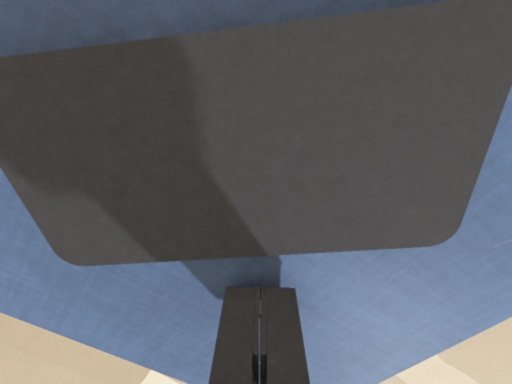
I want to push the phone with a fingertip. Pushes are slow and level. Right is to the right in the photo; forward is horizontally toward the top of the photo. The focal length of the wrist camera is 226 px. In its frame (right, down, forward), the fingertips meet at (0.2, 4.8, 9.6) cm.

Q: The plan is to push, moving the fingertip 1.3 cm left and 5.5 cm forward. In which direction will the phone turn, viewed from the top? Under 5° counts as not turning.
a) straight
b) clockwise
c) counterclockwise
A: b

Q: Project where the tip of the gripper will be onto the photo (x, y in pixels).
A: (221, 186)

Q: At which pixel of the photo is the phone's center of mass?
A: (235, 164)

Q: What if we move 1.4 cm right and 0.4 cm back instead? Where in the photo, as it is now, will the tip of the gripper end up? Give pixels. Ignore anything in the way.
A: (291, 312)

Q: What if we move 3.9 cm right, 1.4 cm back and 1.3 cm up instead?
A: (358, 358)

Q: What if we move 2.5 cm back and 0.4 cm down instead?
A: (259, 332)
